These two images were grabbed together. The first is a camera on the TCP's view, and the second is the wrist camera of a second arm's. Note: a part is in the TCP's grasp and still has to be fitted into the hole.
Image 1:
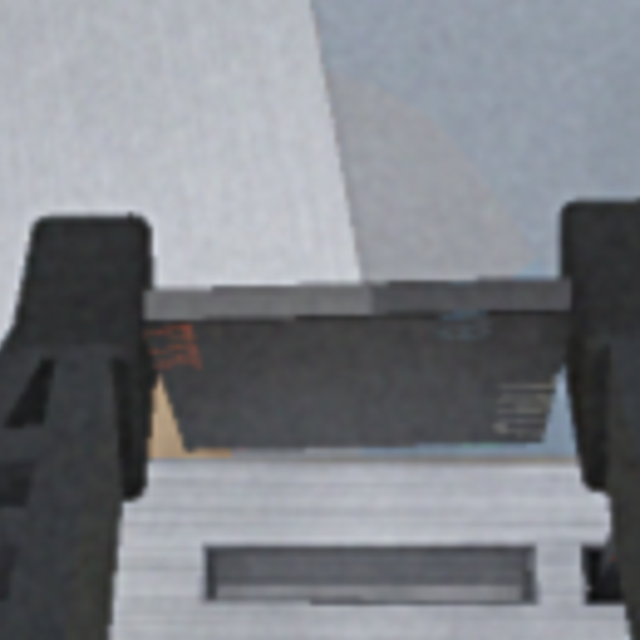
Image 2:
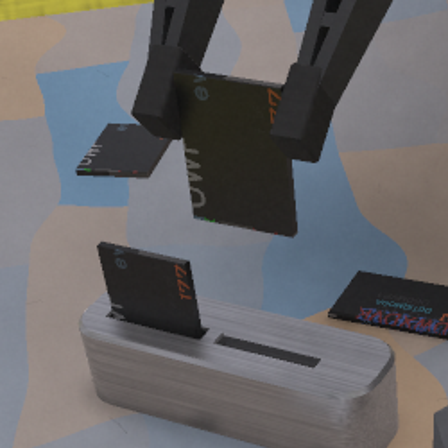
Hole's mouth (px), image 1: [368, 574]
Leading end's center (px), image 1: [362, 433]
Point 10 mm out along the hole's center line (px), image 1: [366, 544]
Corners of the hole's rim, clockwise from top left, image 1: [207, 550], [530, 550], [531, 598], [206, 597]
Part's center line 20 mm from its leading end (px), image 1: [358, 356]
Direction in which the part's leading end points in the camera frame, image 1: [0.09, 0.35, 0.93]
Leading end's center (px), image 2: [245, 226]
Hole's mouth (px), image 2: [267, 349]
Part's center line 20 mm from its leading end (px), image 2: [235, 136]
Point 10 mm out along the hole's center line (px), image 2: [262, 313]
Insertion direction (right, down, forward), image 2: [0.05, 0.73, 0.69]
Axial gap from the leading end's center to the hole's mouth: 33 mm
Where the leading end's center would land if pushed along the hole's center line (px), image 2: [263, 354]
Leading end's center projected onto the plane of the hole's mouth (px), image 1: [367, 549]

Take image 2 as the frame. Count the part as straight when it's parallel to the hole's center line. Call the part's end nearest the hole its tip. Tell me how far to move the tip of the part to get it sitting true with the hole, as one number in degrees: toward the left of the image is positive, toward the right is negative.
-2°

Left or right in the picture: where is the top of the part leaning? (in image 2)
Right

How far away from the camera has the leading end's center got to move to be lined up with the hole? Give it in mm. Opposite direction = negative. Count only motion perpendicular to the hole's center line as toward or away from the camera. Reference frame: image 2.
2

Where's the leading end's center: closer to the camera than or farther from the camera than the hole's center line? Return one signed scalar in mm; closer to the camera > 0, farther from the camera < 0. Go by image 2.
2

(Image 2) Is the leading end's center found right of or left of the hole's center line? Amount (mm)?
1 mm left

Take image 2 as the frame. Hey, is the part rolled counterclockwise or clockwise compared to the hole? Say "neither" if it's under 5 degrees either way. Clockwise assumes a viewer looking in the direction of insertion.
neither

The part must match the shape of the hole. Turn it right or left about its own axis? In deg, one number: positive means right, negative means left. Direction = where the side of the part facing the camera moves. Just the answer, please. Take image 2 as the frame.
-1

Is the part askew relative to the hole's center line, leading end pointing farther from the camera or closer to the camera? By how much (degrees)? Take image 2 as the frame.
2 degrees closer

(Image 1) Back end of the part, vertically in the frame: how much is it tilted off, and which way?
3°, down

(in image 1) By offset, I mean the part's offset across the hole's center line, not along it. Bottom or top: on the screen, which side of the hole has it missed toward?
top

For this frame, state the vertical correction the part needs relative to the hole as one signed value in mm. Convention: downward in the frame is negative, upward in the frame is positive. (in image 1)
-2 mm
